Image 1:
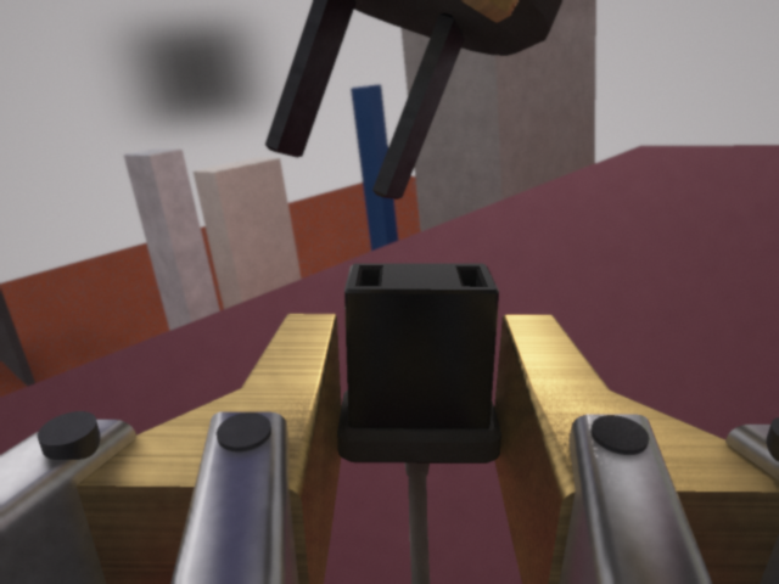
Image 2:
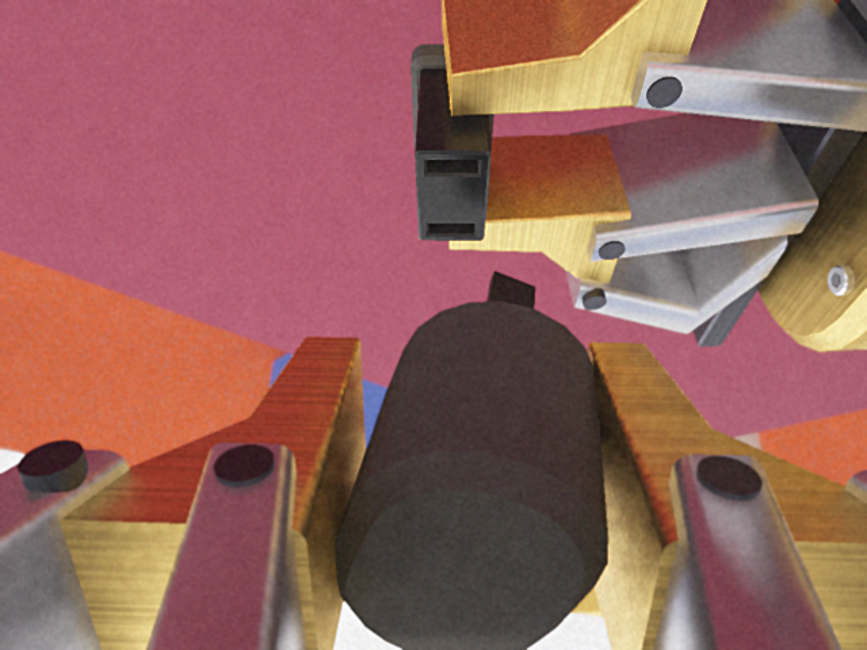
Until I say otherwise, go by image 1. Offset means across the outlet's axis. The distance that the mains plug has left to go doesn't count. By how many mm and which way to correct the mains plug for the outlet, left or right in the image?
9.9 mm right

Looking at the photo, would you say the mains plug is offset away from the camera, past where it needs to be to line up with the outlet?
No

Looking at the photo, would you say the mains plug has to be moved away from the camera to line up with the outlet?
Yes

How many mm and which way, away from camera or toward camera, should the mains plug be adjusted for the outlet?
6.4 mm away from the camera.

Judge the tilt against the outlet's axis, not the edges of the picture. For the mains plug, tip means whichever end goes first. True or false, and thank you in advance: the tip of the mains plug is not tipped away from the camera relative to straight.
True

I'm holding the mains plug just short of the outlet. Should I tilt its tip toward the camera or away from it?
Away from the camera.

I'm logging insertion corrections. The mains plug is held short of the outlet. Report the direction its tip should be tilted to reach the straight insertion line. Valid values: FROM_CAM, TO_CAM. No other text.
FROM_CAM

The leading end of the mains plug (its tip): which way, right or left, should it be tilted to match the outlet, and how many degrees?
Right, 22°

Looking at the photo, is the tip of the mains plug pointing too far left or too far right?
It's pointing too far left.

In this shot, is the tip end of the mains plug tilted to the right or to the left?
It's tilted to the left.
